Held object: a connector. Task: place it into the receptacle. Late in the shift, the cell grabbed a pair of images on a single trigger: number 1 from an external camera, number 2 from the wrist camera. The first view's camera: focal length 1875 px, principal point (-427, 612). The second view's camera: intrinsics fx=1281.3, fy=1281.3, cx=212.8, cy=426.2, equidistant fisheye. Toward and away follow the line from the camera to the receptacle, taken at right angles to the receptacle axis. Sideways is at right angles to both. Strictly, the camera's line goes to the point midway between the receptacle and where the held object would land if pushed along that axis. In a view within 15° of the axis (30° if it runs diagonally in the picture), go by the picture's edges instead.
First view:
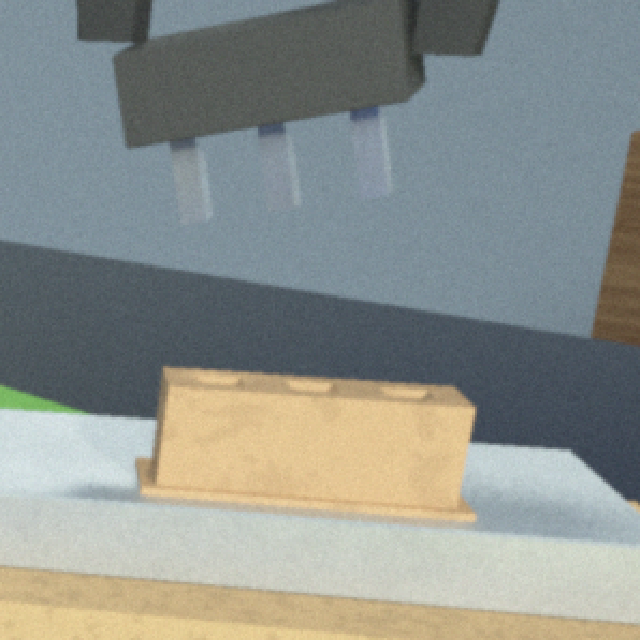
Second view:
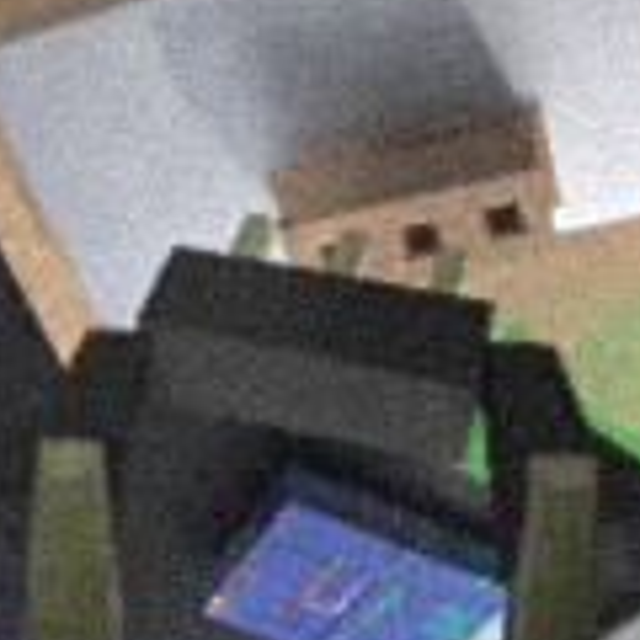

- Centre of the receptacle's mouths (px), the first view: (312, 386)
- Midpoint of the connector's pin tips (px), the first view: (284, 207)
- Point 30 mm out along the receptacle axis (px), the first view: (348, 159)
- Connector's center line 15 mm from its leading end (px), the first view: (270, 99)
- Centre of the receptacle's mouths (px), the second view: (420, 239)
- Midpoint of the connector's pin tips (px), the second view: (356, 241)
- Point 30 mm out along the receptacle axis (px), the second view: (431, 375)
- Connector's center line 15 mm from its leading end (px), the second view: (326, 326)
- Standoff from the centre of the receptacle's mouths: 22 mm
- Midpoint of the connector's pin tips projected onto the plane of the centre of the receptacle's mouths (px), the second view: (355, 152)
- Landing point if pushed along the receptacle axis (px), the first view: (262, 362)
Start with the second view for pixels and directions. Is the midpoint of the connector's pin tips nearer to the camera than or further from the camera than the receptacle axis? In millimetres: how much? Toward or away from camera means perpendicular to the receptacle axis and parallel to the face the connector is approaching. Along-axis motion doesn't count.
15 mm nearer
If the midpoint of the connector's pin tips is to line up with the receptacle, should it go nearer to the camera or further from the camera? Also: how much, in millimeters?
15 mm further
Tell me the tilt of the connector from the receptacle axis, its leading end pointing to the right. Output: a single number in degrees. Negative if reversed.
14
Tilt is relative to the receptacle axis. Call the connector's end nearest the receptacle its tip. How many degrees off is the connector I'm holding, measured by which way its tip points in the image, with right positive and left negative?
14°
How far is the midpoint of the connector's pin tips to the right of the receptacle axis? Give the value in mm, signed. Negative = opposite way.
-8
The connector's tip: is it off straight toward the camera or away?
Toward, by 7°.
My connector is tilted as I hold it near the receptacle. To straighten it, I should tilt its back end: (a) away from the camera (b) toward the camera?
b
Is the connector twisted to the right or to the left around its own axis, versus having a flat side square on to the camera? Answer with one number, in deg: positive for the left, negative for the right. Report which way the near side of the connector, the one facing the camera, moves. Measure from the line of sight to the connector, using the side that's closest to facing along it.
13
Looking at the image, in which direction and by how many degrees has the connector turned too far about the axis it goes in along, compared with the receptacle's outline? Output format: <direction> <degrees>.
clockwise 18
